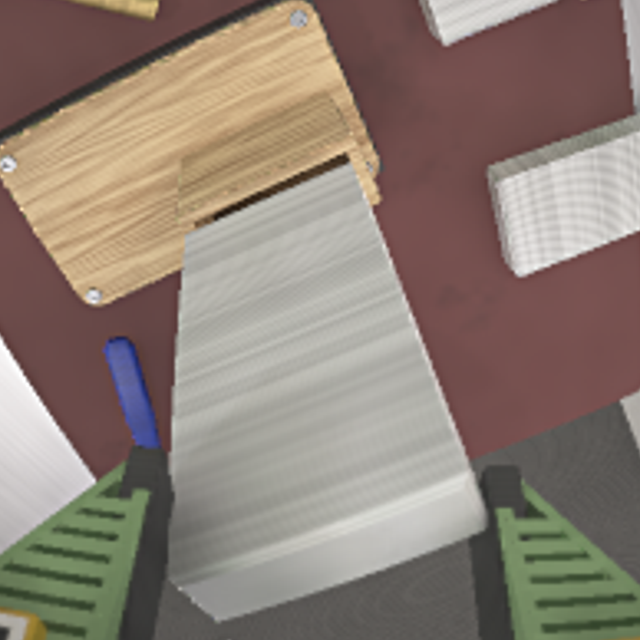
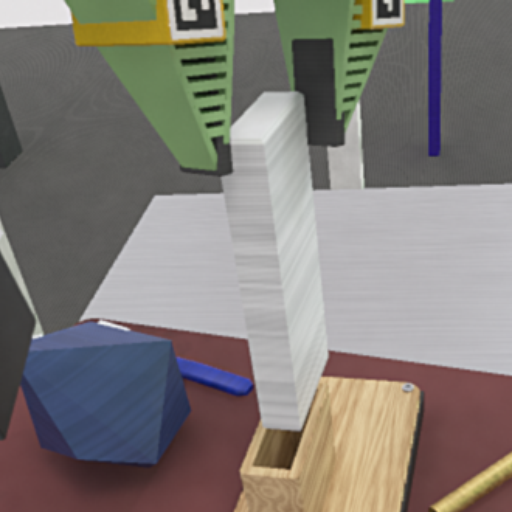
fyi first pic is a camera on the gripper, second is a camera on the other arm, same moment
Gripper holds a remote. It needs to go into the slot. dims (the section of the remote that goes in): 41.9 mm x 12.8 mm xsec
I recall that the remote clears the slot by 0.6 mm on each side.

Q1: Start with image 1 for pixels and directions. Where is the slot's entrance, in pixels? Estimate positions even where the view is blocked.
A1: (280, 209)

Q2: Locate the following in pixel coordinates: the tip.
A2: (277, 218)

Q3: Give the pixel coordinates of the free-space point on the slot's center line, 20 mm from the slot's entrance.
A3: (289, 246)

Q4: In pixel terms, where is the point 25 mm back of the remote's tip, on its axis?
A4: (285, 275)

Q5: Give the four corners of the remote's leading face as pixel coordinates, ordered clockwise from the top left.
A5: (192, 234), (347, 166), (363, 202), (212, 267)

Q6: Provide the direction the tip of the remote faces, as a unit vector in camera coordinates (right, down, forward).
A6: [-0.18, -0.47, 0.86]

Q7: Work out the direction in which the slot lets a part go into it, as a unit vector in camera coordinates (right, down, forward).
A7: [-0.22, -0.44, 0.87]

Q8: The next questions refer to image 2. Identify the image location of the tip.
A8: (297, 392)

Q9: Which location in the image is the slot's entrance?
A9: (286, 425)

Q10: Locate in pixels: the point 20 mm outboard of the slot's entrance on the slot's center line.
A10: (280, 382)

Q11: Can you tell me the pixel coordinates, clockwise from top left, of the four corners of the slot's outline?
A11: (283, 385), (318, 388), (291, 470), (251, 466)

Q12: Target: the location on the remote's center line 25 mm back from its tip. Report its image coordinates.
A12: (290, 331)

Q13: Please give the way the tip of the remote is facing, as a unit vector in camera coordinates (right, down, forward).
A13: [0.08, 0.81, 0.58]

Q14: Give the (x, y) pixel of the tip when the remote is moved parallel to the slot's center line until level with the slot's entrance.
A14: (302, 427)

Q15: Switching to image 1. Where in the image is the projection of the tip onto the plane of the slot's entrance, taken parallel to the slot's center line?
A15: (271, 190)

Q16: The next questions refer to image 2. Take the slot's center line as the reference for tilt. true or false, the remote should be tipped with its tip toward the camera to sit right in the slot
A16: false

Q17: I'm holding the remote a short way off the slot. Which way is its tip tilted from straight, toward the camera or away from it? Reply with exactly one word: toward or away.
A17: toward

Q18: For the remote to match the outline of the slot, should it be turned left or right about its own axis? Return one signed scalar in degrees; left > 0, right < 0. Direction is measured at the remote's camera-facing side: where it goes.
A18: 0

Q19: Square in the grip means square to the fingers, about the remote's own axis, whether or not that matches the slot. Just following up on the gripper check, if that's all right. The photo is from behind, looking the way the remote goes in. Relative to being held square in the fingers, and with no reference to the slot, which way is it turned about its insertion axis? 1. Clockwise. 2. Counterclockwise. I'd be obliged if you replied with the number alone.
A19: 2

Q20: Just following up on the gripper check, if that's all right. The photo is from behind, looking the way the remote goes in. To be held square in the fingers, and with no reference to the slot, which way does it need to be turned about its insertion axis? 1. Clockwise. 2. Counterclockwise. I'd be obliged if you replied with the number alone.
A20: 1

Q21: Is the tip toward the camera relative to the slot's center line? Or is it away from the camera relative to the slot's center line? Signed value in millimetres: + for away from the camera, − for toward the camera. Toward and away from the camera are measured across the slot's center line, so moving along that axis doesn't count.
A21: -2.2

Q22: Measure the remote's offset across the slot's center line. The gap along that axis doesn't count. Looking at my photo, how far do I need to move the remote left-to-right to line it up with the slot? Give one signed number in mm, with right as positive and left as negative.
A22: -5.5 mm

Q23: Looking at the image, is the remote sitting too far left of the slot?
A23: No

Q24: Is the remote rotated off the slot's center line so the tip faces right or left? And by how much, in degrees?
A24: 0°

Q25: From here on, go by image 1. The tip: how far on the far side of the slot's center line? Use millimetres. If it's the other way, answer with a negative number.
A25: -5.8
